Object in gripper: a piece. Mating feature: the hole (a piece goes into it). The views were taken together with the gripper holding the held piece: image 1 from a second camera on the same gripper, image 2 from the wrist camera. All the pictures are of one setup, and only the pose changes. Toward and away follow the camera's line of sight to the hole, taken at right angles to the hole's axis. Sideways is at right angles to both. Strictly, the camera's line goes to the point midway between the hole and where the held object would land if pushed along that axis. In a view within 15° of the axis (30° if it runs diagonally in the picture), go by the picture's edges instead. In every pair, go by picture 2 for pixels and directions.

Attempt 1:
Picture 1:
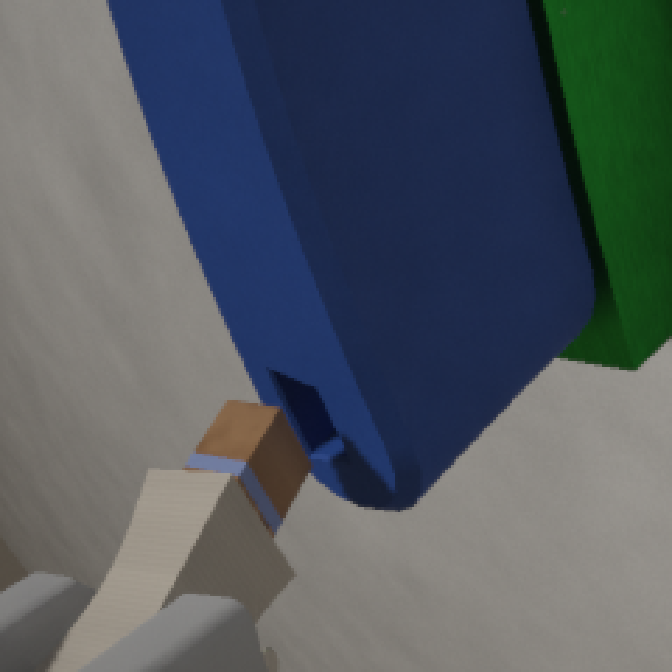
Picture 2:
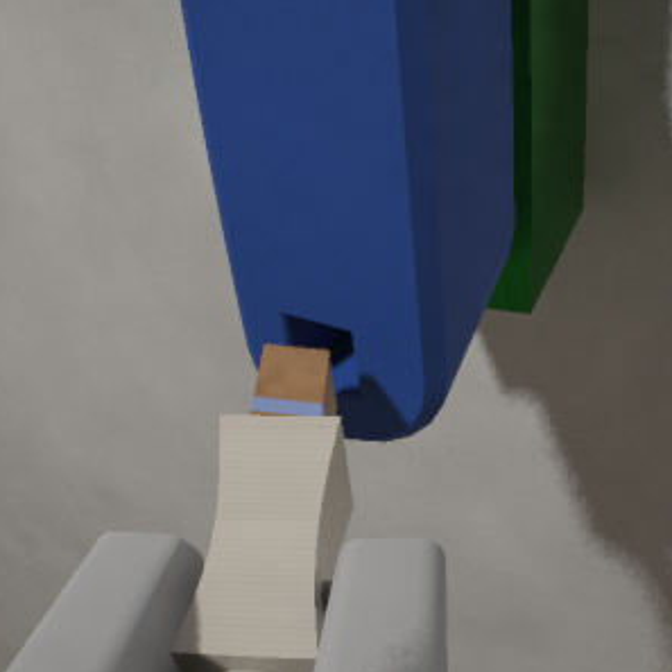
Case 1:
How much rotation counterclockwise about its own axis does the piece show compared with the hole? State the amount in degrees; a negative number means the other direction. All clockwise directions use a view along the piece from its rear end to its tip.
-3
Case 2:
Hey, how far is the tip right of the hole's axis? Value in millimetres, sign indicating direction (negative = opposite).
-1
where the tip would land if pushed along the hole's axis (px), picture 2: (320, 349)

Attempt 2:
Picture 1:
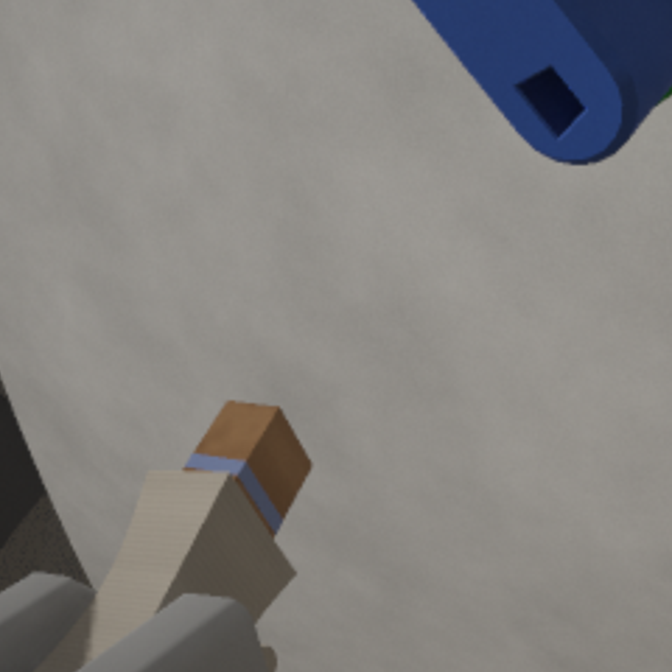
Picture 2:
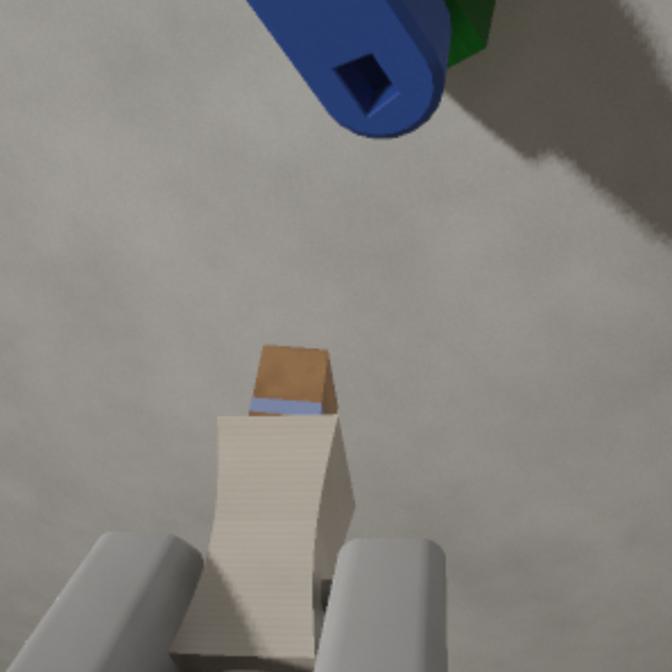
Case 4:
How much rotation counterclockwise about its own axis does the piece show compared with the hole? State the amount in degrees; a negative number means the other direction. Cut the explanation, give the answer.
-29
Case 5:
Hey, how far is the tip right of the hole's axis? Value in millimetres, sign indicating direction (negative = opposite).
2
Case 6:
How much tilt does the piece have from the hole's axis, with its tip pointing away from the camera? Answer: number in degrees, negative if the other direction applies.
-3
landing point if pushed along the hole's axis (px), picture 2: (384, 76)

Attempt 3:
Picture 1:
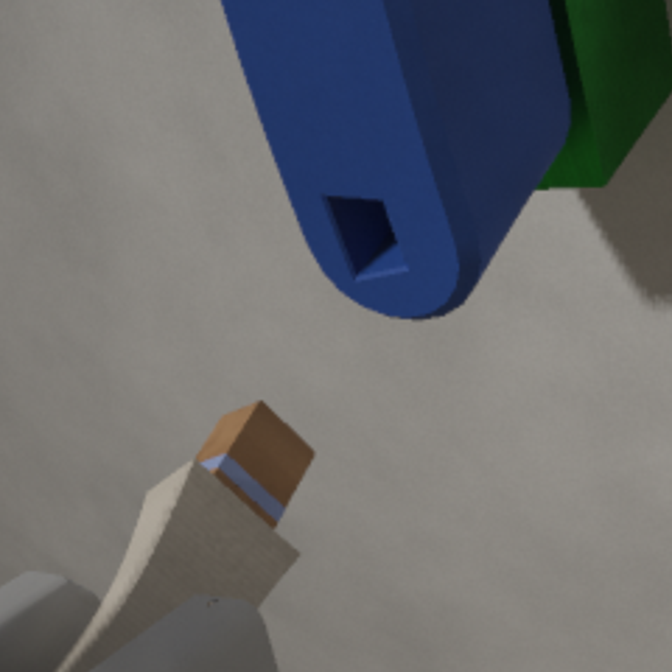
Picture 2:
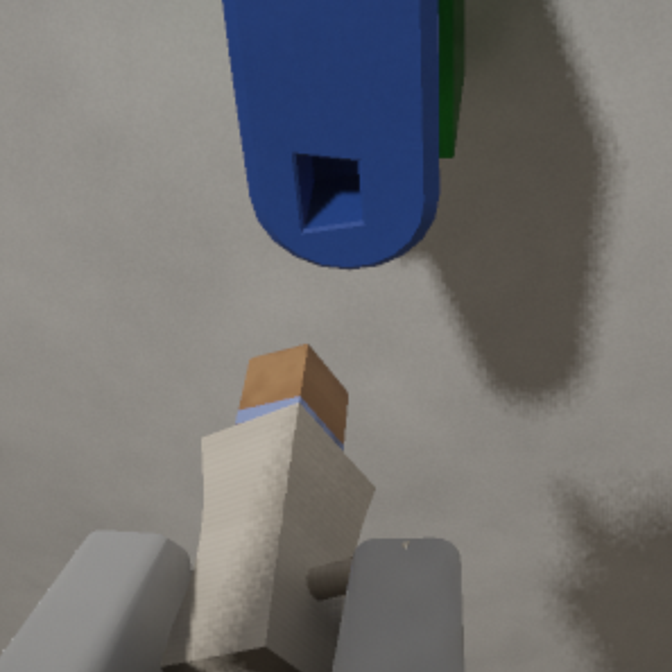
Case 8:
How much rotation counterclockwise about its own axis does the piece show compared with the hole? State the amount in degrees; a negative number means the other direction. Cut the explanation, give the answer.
27
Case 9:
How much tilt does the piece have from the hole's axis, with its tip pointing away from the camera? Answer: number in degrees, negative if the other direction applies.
0
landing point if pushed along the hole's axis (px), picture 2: (326, 230)

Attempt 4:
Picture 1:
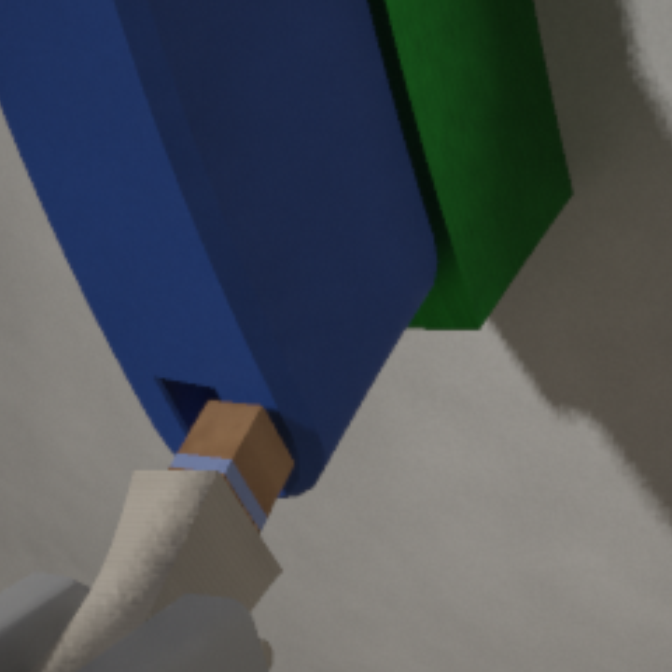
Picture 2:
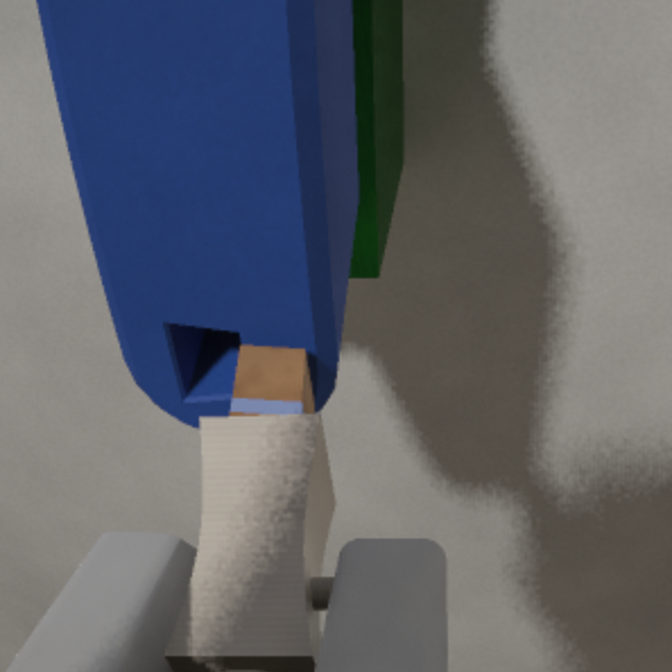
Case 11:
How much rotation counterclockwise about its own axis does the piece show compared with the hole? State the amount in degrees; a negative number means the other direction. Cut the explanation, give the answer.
2
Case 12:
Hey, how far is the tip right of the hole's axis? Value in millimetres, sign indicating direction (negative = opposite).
6
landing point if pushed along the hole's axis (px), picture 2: (280, 369)

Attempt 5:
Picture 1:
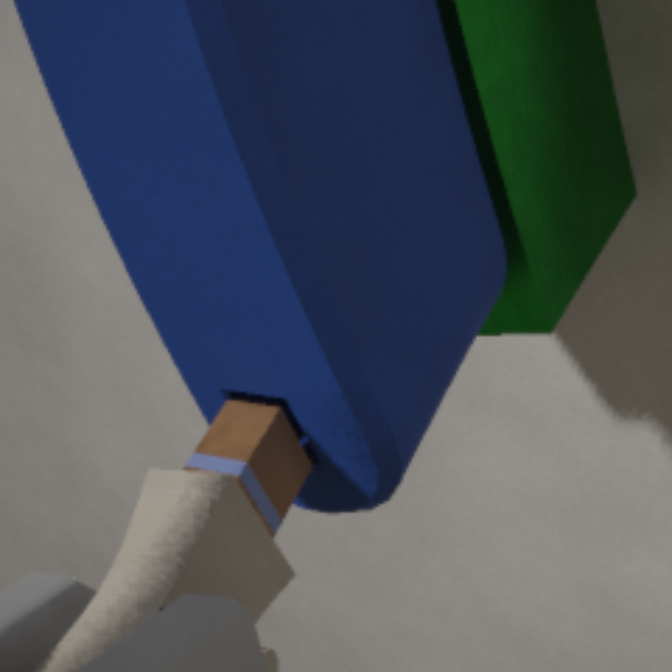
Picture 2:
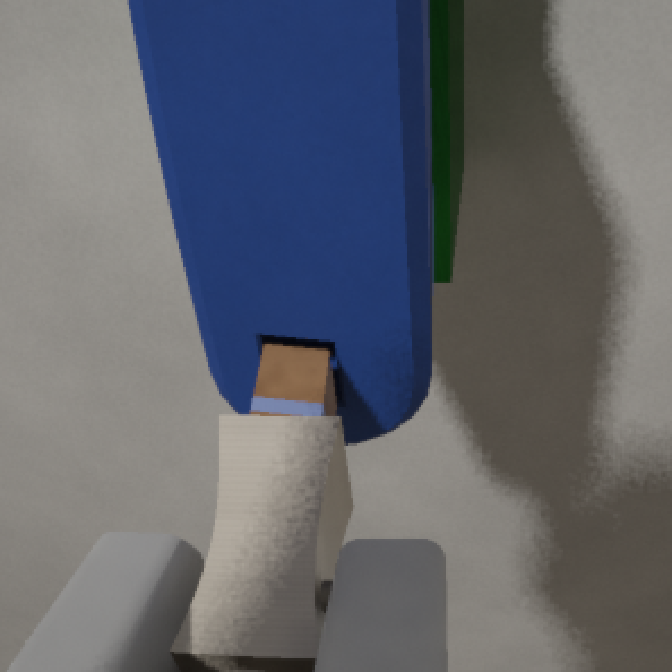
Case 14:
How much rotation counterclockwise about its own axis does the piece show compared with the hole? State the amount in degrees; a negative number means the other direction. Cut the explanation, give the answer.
0
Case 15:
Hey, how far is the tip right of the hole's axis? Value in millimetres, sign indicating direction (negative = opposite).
0
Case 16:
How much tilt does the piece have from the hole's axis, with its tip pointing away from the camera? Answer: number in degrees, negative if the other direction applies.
0
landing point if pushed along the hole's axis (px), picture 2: (302, 375)

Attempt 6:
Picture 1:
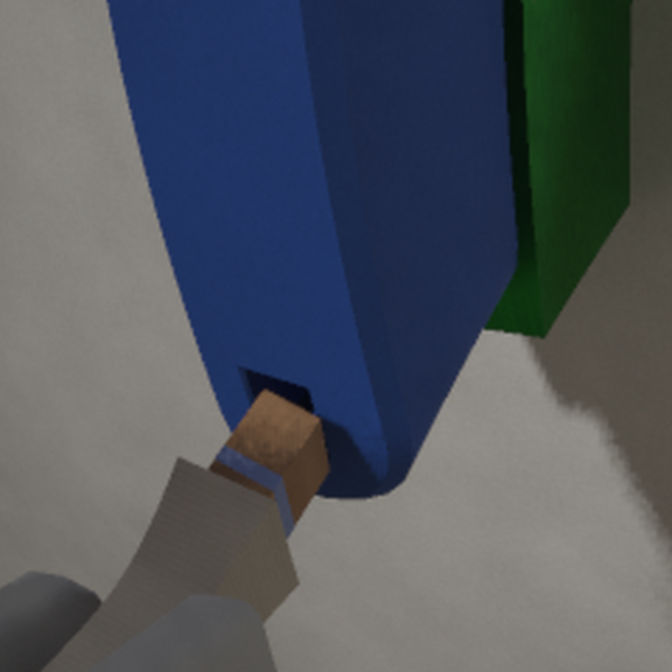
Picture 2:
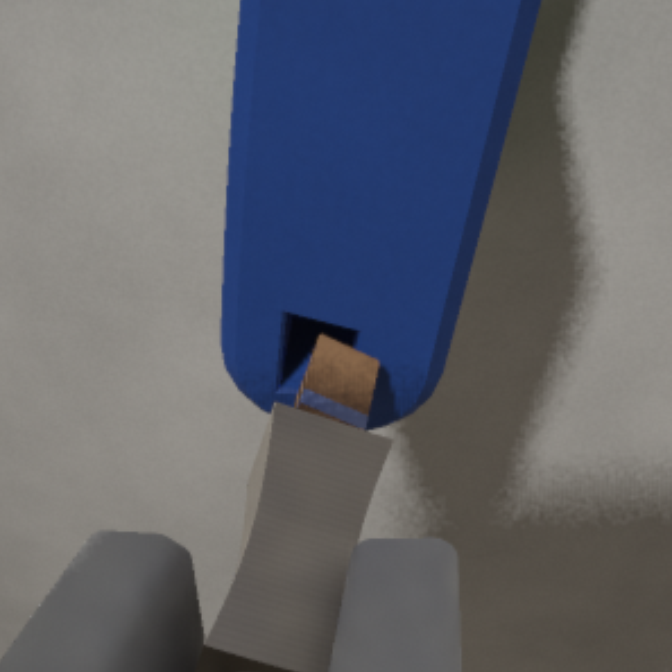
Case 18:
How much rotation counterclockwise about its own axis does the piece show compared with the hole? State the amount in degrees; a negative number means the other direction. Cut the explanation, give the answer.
-10
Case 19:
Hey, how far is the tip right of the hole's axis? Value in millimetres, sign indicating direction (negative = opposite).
2
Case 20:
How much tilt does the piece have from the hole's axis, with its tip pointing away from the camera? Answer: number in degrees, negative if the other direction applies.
-3
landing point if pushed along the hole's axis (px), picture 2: (339, 363)
